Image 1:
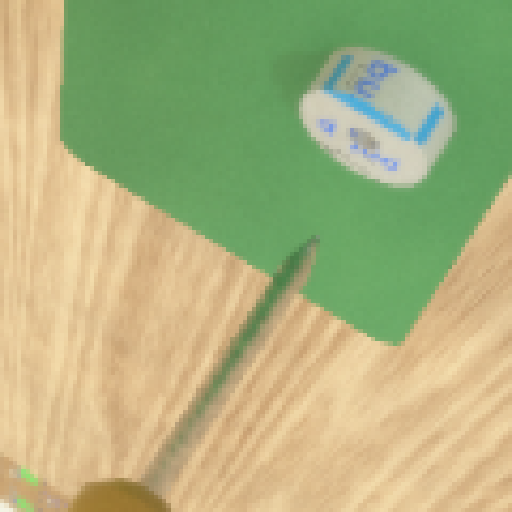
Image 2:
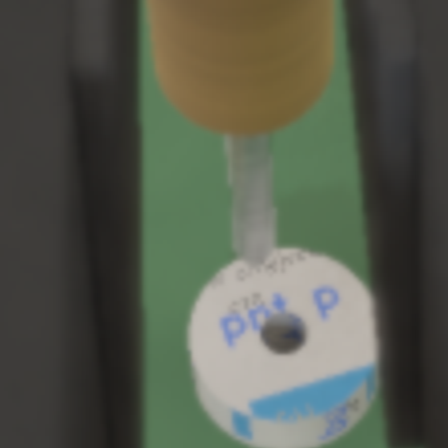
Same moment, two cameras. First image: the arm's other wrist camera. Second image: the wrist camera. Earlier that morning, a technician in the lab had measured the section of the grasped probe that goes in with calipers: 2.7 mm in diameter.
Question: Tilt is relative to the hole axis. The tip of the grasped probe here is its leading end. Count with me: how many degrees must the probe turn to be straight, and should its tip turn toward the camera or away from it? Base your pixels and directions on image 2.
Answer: 6 degrees, toward the camera.

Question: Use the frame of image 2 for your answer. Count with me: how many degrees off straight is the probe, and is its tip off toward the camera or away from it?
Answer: 6 degrees, away from the camera.

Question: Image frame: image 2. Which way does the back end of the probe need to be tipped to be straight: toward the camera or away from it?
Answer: The back end needs to be tipped away from the camera.

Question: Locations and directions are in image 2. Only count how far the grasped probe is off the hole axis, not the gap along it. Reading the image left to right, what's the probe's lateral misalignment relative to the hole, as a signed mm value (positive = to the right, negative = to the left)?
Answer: -1 mm

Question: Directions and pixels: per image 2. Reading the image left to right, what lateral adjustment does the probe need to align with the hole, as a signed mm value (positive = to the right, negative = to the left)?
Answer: +1 mm

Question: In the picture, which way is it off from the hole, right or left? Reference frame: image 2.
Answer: left
